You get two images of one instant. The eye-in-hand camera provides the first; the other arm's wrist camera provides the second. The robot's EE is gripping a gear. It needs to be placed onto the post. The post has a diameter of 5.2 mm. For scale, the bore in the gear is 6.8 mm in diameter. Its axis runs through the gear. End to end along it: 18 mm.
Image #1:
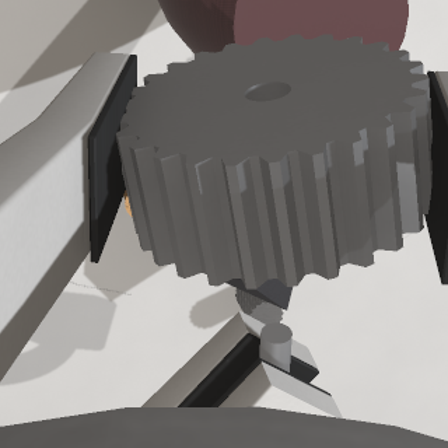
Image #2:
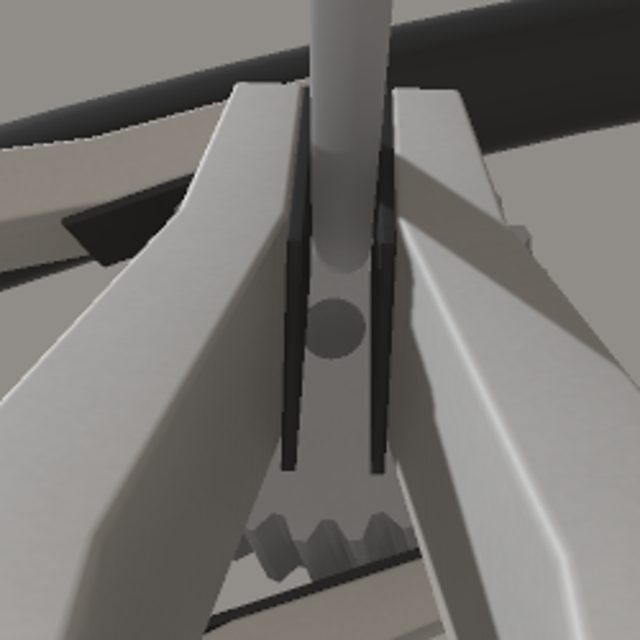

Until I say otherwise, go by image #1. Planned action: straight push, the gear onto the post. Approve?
No. Swing the gear's tail end 10.4° to the right and 4.3° toward the viewer, pivoting on its leading end. Move the gear 0.7 mm away from the viewer. Then push it straight on.
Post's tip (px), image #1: (276,333)
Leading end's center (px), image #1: (283,203)
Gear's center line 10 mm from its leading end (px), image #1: (275,143)
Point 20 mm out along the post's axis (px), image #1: (283,234)
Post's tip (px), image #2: (341,246)
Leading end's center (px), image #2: (332,328)
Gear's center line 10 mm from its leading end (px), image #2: (343,366)
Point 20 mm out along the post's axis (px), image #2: (339,308)
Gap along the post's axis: 26.2 mm
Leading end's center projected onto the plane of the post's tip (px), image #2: (334,250)
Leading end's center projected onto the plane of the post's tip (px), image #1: (275,335)
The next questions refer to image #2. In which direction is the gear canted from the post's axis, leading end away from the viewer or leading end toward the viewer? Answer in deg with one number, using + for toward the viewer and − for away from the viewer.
-8.4
